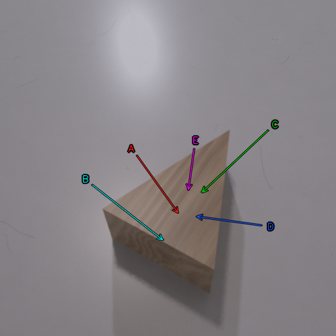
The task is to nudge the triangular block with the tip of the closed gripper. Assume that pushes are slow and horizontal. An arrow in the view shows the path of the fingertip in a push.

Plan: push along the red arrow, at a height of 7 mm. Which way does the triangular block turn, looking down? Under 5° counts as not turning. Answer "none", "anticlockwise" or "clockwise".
none
